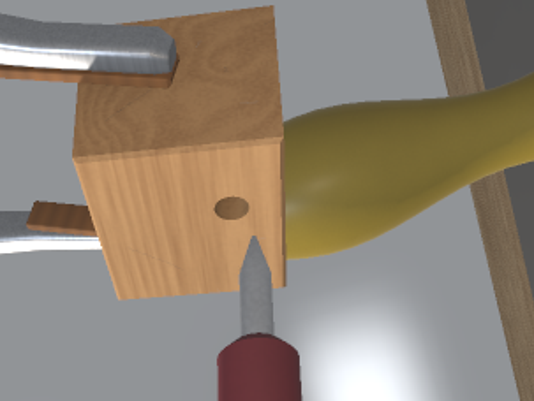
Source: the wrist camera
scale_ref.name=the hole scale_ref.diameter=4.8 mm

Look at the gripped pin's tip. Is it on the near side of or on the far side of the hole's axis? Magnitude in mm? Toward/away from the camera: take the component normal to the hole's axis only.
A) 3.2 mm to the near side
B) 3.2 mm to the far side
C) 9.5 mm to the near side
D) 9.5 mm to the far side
B

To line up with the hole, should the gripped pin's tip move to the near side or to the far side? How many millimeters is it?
3.2 mm to the near side

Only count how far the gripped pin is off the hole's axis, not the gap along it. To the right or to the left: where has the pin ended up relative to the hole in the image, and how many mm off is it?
To the right, 2.8 mm

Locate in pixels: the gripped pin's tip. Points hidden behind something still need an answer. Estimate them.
(253, 236)

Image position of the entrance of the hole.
(231, 208)

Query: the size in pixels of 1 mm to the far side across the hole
5.0

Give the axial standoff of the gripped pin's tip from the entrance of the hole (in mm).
2.5

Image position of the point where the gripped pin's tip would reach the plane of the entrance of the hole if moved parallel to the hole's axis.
(253, 222)
